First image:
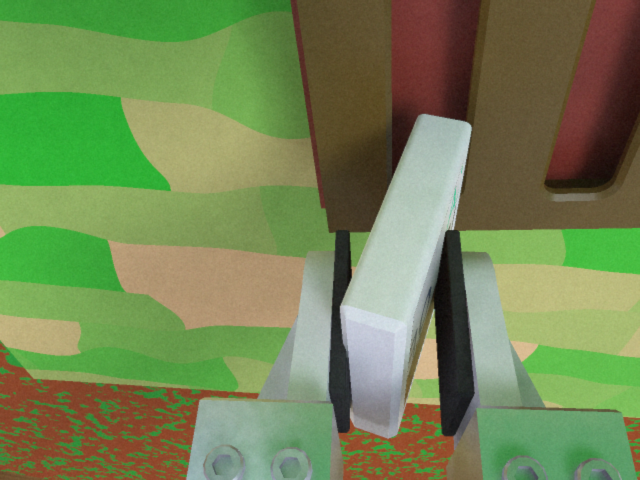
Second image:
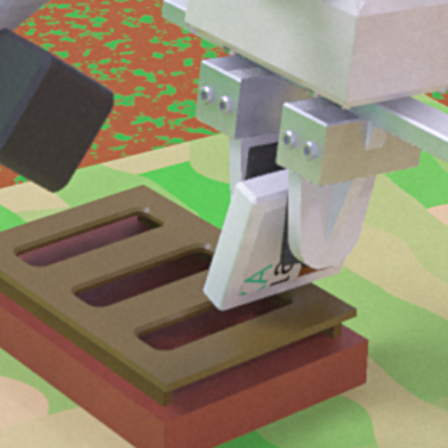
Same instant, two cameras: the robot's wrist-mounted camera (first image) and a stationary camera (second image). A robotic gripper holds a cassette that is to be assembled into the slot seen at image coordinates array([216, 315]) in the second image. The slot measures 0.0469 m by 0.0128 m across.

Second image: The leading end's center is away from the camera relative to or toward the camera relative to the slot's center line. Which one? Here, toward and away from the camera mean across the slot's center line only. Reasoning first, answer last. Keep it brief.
The second image: leading end at (272, 283), slot at (216, 315)
The first image: leading end at (435, 199), slot at (430, 104)
Let g be the gap along the axis, d the offset away from the second image's camera, and s the offset to the right in the second image
s ≈ 15.0 mm
In the second image it looks 9.0 mm out along the axis: 0.87 g + 0.49 d - 0.01 s = 9.0
In the first image it looks -0.7 mm across the axis (right is positive): 0.68 d - 0.74 s = -0.7
Solving: g = 1.9 mm, d = 15.3 mm
=> Away
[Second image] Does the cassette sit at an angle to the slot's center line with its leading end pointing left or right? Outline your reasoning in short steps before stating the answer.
Leading end at (272, 283)
10 mm back along its center line: (281, 257)
If it were straight, that would be at (273, 251)
The difference has a component of 7.9 px right
At about 3.68 px/mm, that's 7.9 / 3.68 = 2.1 mm
Its rear end leans asin(2.1 / 10) = 12° that way, so its leading end points left
=> Left
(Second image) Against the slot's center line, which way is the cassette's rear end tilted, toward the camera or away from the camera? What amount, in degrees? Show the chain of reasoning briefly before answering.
Leading end at (272, 283)
10 mm back along its center line: (281, 257)
If it were straight, that would be at (273, 251)
The difference has a component of 3.6 px toward the camera
At about 1.72 px/mm, that's 3.6 / 1.72 = 2.1 mm
Its rear end leans asin(2.1 / 10) = 12° that way, so its leading end points away from the camera
=> Toward, 12 degrees
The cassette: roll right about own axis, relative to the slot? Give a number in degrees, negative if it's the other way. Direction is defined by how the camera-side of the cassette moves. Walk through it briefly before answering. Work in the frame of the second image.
Across its leading end, its midline runs from (265, 276) to (279, 291)
Matched to the slot, that would run from (264, 276) to (279, 291)
So it's rolled about 2° left
=> -2
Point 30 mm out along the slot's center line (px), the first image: (443, 247)
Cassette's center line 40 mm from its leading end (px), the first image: (371, 387)
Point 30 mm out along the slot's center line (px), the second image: (218, 215)
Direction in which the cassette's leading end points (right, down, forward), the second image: [-0.18, 0.79, 0.59]
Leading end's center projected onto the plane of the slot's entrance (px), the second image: (271, 289)
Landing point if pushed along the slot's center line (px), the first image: (434, 192)
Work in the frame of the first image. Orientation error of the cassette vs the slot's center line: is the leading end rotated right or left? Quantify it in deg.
Right, 18 degrees
